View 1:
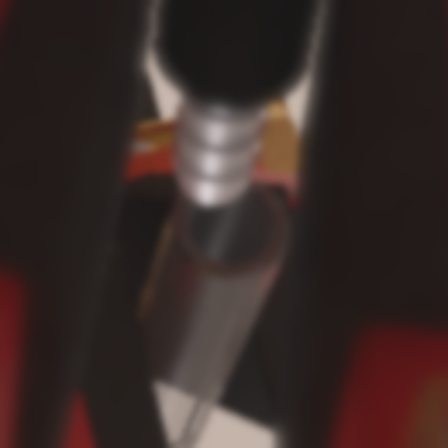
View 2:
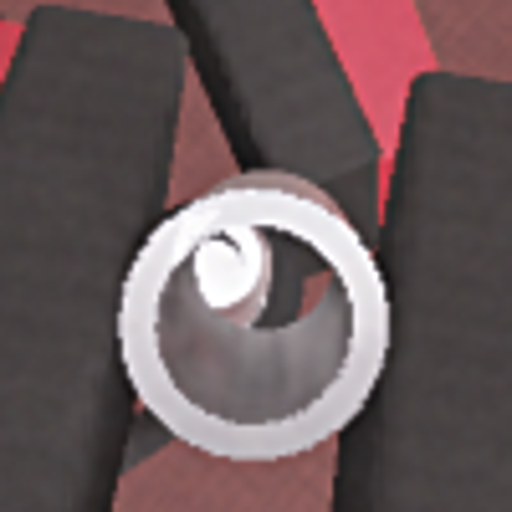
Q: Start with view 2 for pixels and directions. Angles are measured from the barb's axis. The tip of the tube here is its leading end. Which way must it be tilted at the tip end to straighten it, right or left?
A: left

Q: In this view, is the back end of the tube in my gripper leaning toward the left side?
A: Yes

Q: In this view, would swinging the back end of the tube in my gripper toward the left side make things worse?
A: Yes

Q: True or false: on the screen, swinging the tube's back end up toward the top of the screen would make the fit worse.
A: False

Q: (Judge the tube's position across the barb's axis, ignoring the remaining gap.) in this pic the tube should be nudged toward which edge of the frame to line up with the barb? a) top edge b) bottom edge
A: a

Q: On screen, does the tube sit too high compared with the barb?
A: No

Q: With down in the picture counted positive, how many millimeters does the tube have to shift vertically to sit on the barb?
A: -1.1 mm

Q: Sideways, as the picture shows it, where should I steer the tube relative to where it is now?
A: Further left
